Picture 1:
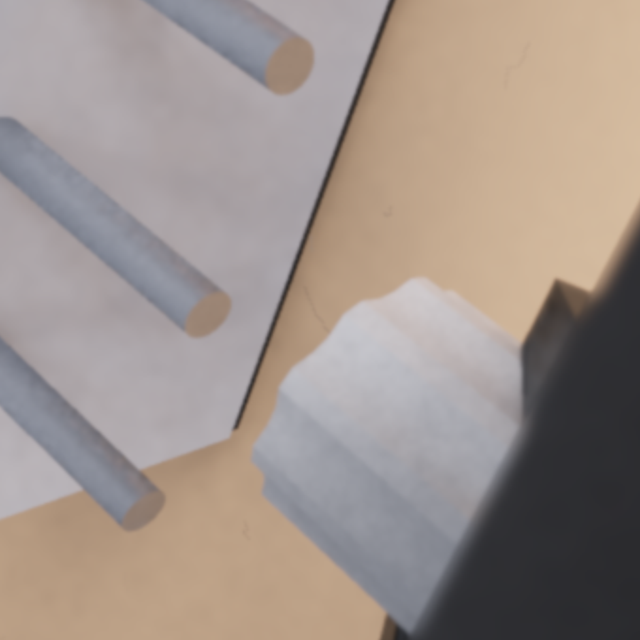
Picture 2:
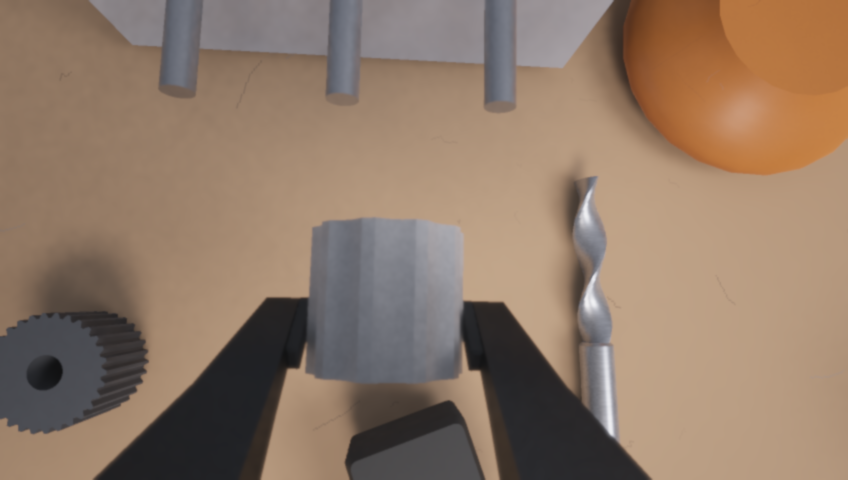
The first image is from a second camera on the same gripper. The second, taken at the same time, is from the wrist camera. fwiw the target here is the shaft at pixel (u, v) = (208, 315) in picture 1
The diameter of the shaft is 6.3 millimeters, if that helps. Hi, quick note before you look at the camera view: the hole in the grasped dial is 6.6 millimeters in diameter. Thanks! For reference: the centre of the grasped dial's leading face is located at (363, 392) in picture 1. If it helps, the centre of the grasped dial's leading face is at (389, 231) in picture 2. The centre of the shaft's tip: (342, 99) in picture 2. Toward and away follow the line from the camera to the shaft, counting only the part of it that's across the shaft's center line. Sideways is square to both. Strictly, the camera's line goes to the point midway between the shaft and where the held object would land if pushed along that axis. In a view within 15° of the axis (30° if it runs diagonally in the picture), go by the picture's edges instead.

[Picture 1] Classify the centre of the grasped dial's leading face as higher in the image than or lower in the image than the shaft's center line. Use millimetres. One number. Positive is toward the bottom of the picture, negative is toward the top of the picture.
-4.0

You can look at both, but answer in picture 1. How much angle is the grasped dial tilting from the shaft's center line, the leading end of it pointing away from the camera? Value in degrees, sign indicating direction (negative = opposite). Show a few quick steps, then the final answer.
If it were straight, the grasped dial would be seen about 65° from end-on
It's seen about 64° from end-on
Its back end leans 65 - 64 = 1° nearer to the camera, so its leading end points further from the camera
Final answer: 1

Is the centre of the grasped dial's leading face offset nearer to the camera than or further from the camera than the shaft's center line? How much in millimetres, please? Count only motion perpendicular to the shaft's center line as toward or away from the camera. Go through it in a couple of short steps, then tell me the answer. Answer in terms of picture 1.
Picture 1: leading end at (363, 392), shaft at (208, 315)
Picture 2: leading end at (389, 231), shaft at (342, 99)
Let g be the gap along the axis, d the offset away from picture 1's camera, and s the offset downward in picture 1
s ≈ -4.0 mm
In picture 1 it looks 15.2 mm out along the axis: 0.82 g + 0.57 d + 0.01 s = 15.2
In picture 2 it looks 8.9 mm across the axis (right is positive): -0.52 d - 0.85 s = 8.9
Solving: g = 25.9 mm, d = -10.6 mm
Final answer: Nearer, 10.6 mm
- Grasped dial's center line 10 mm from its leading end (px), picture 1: (438, 455)
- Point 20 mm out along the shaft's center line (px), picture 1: (330, 418)
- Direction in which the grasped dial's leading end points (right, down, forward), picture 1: [-0.76, -0.56, 0.33]
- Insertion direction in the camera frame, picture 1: [-0.77, -0.56, 0.31]
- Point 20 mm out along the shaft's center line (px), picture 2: (338, 202)
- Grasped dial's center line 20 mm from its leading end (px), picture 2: (385, 348)
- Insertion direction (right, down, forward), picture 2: [0.02, -0.99, 0.12]
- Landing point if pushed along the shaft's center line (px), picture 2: (393, 89)
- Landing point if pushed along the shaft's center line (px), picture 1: (188, 249)
